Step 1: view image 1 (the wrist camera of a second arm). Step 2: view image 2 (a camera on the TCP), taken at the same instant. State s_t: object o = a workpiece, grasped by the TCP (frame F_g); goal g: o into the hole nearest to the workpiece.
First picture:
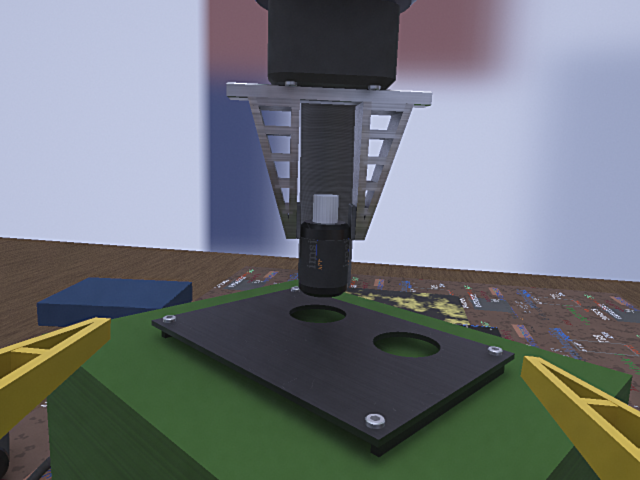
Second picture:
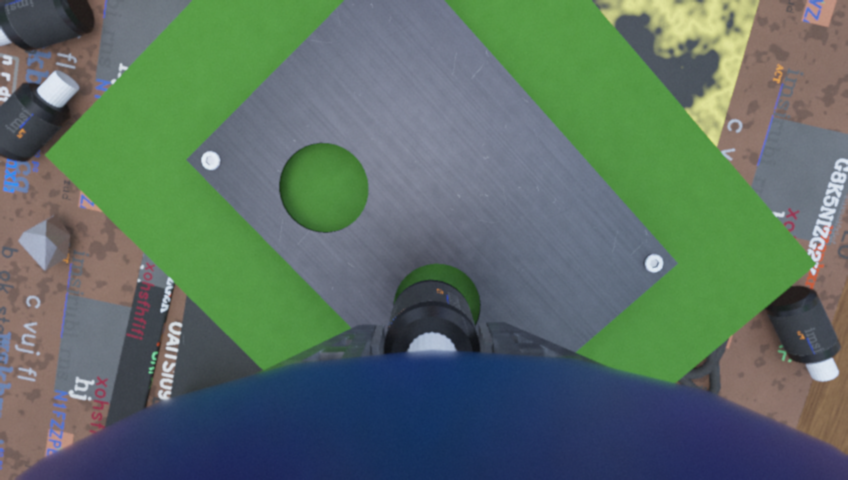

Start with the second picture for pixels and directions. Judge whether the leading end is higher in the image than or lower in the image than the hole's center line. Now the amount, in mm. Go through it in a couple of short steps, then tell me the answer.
Leading end at (431, 316), hole at (437, 306)
Gap along the axis ≈ 10.3 mm
Pushed straight in, it lands at (430, 307)
Its miss has a component of 0.8 px down in the image
Scale that way ≈ 3.18 px/mm
Offset = 0.8 / 3.18 = 0.3 mm
Final answer: Lower, 0.3 mm
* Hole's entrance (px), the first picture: (317, 313)
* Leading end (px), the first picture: (322, 291)
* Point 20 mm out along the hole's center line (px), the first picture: (319, 271)
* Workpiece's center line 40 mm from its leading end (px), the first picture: (325, 206)
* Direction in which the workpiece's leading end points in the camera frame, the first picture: [-0.03, 0.98, 0.17]
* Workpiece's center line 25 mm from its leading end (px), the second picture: (431, 345)
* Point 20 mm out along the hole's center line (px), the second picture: (438, 325)
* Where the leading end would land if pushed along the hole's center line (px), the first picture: (321, 313)
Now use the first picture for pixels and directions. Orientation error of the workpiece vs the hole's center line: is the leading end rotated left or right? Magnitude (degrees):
0°
